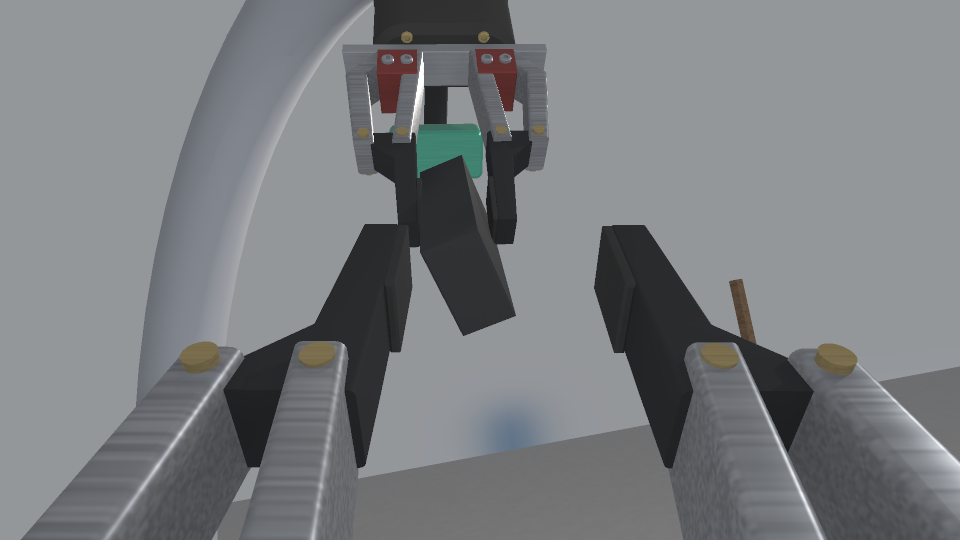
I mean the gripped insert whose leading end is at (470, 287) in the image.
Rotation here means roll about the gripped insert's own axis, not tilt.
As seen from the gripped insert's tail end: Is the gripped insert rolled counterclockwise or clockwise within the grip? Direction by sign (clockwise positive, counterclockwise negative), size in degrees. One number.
22
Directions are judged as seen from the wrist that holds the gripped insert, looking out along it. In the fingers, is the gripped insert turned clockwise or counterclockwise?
clockwise
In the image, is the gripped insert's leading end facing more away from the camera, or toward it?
toward
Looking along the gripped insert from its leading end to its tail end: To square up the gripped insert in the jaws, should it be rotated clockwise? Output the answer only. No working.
yes
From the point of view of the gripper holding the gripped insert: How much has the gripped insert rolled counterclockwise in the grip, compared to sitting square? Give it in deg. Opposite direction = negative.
-22
